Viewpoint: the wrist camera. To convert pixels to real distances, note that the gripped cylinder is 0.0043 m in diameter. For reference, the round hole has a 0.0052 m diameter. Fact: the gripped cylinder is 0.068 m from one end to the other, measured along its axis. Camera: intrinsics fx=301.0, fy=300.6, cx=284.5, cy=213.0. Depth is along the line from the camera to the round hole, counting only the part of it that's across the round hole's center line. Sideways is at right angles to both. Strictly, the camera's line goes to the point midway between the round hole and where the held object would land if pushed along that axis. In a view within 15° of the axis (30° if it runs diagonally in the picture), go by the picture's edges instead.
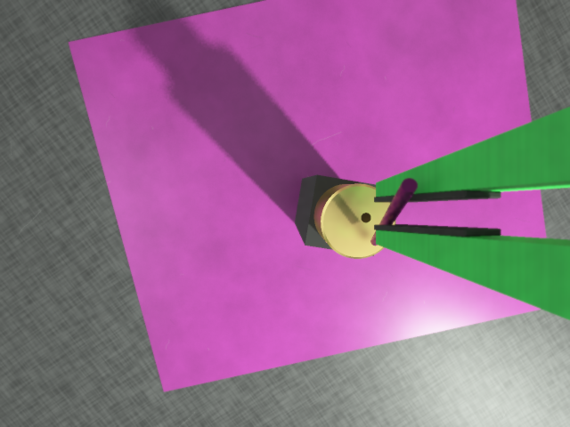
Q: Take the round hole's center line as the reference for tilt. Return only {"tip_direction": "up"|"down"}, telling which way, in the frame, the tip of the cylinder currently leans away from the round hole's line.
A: {"tip_direction": "down"}
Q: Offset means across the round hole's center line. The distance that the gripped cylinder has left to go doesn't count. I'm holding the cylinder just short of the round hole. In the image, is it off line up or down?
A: down
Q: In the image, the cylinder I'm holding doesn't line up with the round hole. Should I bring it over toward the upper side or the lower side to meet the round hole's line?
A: upper
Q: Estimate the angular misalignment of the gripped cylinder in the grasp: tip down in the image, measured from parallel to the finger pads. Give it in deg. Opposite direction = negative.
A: +18
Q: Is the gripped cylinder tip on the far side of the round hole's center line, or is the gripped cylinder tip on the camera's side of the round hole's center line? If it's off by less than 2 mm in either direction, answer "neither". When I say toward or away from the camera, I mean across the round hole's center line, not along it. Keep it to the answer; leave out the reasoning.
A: far side
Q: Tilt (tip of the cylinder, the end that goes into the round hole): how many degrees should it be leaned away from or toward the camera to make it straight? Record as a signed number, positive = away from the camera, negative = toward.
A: -20°
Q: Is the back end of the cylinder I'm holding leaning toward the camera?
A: Yes.
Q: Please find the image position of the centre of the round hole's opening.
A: (366, 217)
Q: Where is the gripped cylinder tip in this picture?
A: (375, 241)
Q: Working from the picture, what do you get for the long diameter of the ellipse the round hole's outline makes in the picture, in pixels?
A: 10 px
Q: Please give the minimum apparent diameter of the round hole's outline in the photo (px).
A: 10 px
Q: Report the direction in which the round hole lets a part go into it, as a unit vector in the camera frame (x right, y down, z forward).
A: [-0.03, -0.10, 1.00]
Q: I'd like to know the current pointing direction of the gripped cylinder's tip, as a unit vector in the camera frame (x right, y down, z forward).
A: [0.14, 0.31, 0.94]
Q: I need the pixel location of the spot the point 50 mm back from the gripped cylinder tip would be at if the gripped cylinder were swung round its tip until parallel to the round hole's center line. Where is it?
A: (425, 270)
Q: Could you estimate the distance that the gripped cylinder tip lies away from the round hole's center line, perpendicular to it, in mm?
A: 11.1 mm
